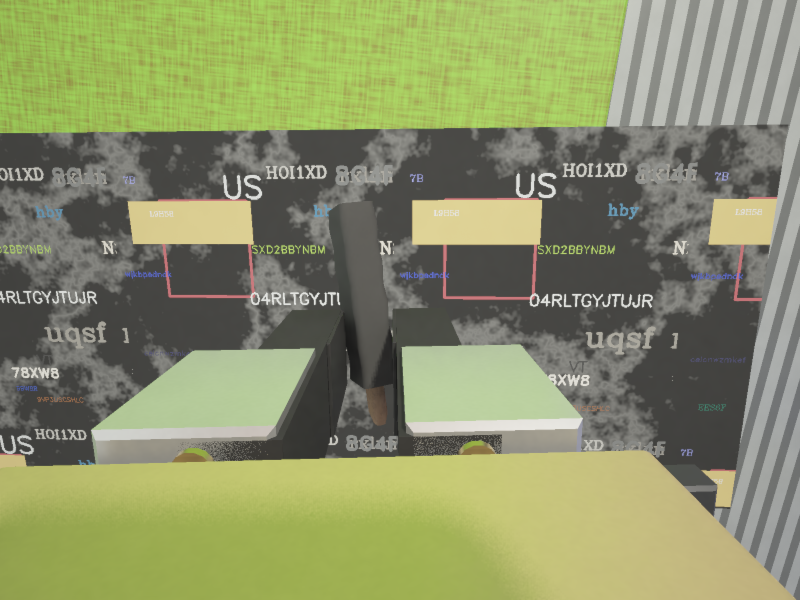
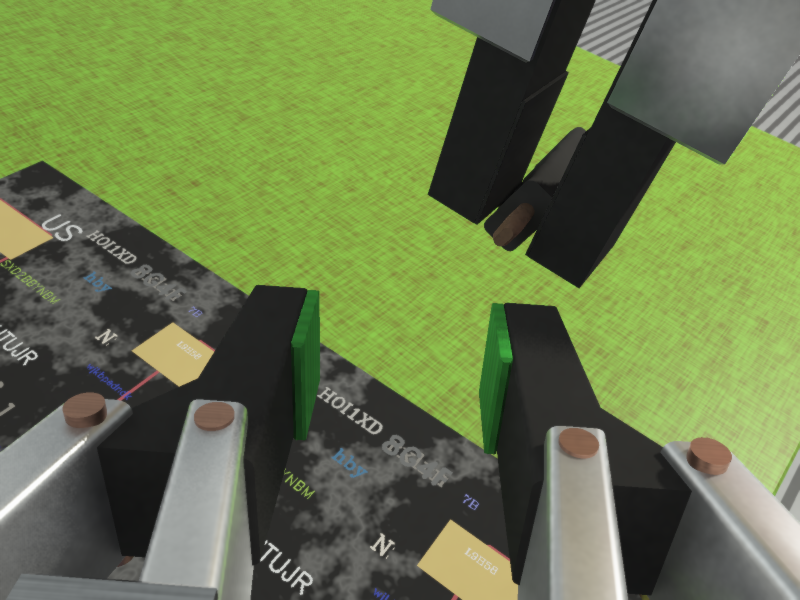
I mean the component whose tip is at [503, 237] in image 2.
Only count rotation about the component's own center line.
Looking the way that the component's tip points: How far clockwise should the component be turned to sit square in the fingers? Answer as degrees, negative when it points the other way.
18.6
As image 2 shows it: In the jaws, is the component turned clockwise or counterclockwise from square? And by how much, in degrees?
clockwise, 18.6 degrees
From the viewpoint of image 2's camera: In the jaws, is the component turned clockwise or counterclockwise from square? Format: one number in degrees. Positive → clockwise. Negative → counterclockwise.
18.6
